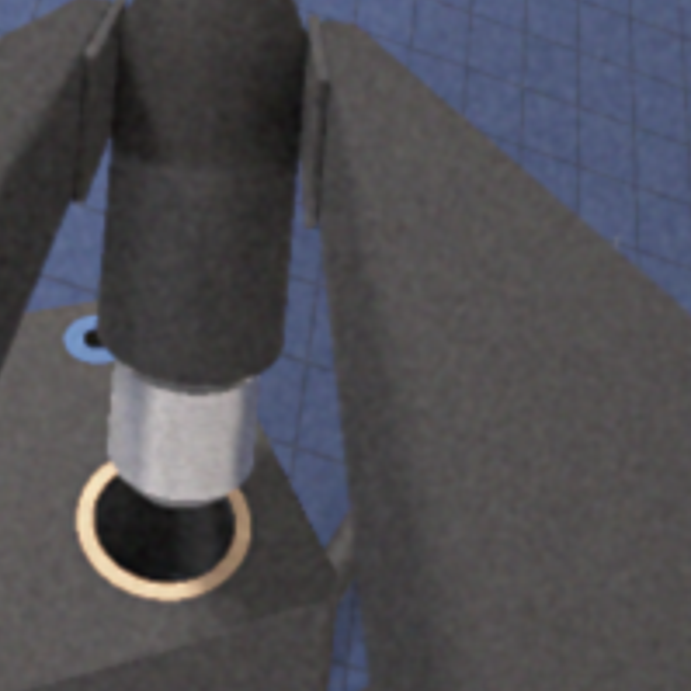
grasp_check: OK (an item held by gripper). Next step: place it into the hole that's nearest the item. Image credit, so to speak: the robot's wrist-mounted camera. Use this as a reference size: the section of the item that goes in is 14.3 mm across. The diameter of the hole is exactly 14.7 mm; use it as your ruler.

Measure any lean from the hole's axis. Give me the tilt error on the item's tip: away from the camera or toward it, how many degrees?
Toward the camera, 10°
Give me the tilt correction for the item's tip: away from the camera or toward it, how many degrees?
Away from the camera, 10°
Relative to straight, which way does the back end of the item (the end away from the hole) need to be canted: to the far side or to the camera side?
Camera side
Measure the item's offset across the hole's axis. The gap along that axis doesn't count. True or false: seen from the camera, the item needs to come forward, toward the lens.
False
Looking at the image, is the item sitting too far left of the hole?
No
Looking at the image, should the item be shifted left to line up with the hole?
Yes
